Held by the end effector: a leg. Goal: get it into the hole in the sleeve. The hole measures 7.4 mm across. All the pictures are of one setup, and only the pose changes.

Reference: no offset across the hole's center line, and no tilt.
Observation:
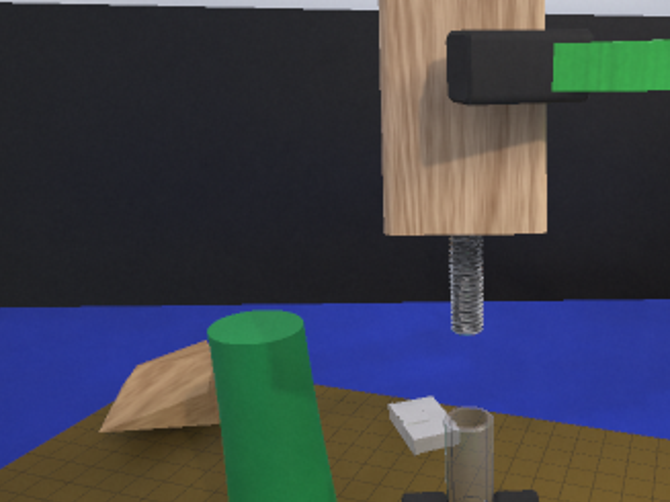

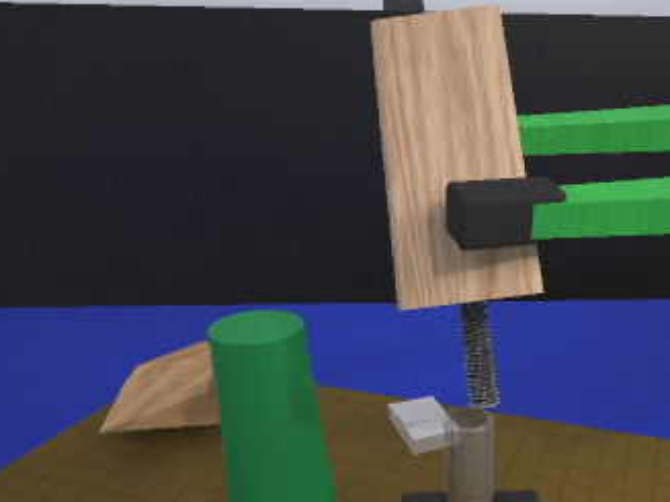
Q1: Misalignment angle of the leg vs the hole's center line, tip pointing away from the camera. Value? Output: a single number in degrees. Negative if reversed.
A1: -17
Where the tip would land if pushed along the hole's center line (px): [484, 418]

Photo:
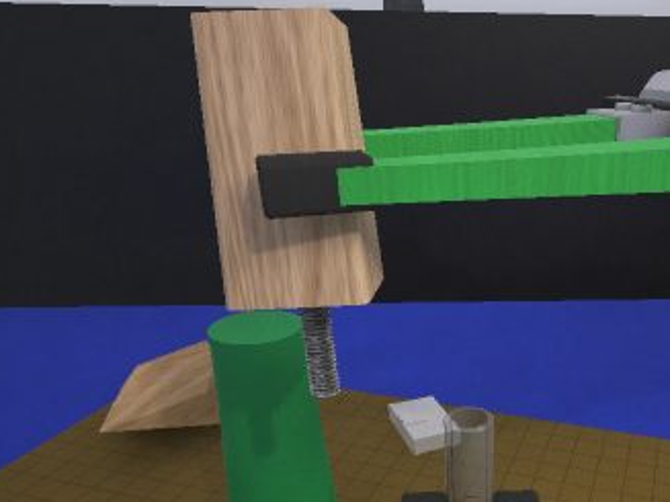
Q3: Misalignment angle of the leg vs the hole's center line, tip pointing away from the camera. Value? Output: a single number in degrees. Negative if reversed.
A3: -7
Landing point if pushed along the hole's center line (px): [326, 402]

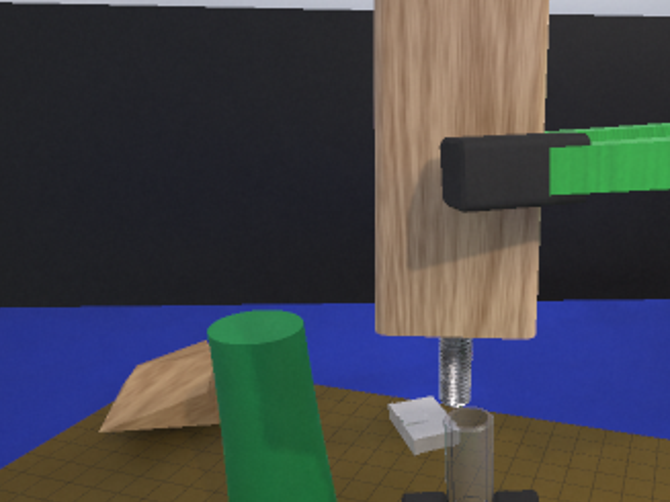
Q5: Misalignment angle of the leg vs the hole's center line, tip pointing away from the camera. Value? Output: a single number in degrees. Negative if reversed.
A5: +7
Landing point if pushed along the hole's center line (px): [455, 425]

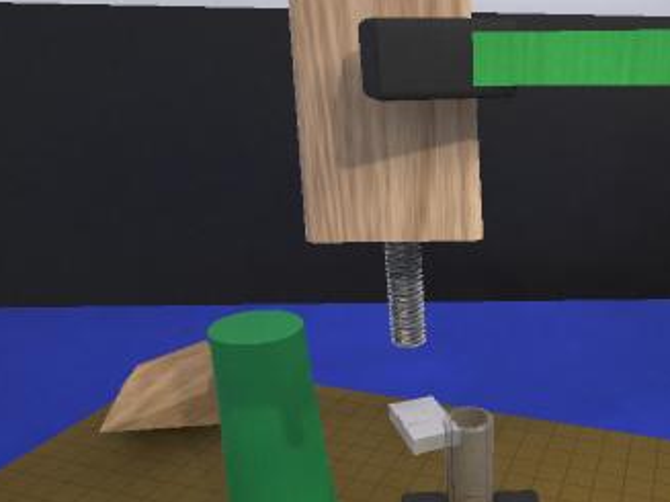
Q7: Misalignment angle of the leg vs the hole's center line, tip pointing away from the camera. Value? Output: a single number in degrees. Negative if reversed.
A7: 0
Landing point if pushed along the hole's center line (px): [414, 439]

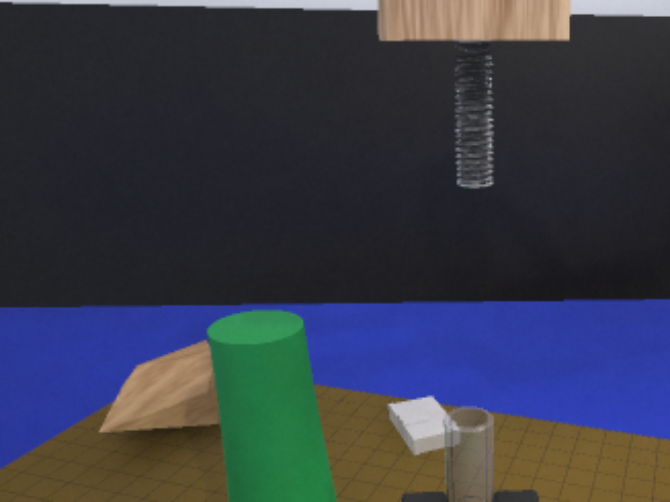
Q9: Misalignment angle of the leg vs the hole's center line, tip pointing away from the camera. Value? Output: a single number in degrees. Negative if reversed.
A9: +1
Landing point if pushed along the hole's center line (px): [477, 424]
